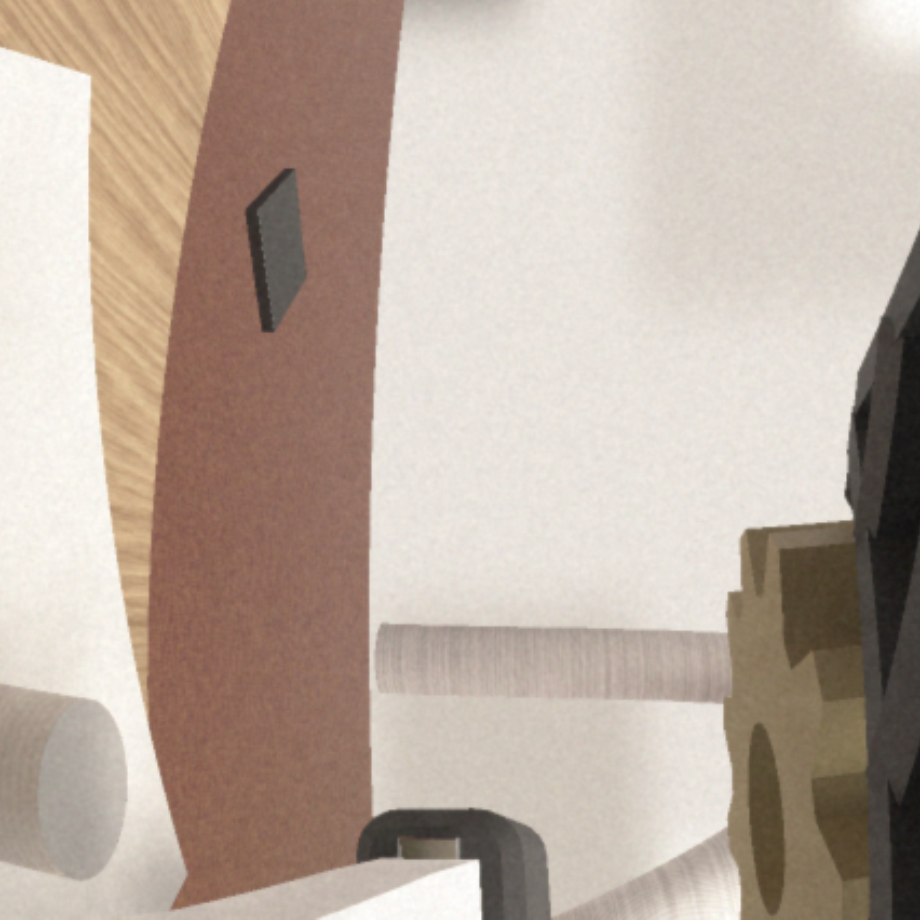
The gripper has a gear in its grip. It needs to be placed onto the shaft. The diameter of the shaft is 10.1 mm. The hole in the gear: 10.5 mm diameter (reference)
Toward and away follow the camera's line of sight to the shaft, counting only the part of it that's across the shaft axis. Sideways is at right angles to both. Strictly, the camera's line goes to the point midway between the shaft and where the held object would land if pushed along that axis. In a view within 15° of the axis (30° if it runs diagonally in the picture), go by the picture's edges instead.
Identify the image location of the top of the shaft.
(86, 790)
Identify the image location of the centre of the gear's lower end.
(764, 819)
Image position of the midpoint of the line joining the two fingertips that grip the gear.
(894, 718)
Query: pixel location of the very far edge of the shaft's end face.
(127, 797)
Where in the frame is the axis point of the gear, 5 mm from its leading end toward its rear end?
(859, 807)
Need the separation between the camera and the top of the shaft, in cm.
5.1 cm
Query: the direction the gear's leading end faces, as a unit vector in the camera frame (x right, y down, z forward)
[-1.00, 0.04, 0.01]
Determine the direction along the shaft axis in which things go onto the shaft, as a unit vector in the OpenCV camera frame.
[-1.00, 0.01, -0.05]
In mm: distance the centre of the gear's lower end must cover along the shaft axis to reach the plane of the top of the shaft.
35 mm
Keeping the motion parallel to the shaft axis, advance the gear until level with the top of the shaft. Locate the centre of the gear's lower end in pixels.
(96, 796)
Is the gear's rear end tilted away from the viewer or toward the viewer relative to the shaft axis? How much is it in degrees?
4 degrees toward
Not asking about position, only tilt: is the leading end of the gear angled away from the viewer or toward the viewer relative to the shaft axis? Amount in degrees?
4 degrees away
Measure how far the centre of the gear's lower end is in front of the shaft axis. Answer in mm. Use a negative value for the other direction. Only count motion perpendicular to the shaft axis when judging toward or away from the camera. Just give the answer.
-1
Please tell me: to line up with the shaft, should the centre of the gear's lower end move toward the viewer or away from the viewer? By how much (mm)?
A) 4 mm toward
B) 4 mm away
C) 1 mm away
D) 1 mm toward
D
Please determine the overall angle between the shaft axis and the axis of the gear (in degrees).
4
